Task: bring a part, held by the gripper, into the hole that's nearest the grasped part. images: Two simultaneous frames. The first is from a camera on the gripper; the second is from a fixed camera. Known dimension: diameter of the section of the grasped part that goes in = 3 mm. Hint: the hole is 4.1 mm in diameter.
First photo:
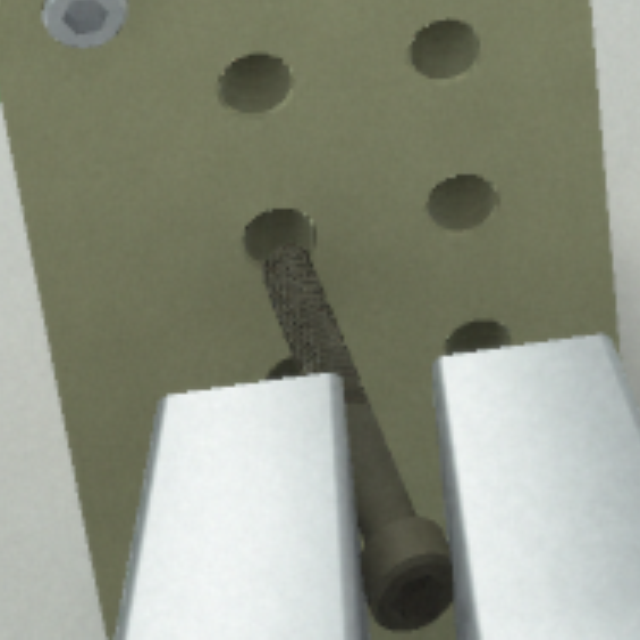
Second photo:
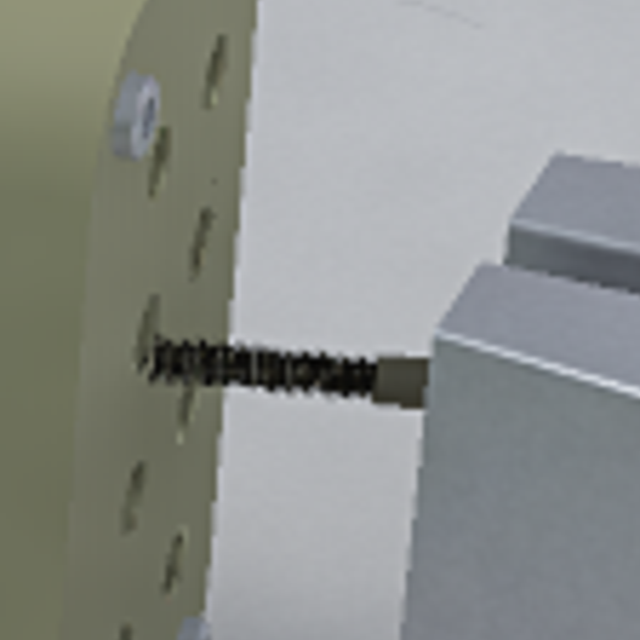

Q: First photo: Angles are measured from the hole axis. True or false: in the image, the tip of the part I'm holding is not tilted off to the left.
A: False
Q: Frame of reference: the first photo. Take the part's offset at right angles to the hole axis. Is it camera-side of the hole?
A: No.
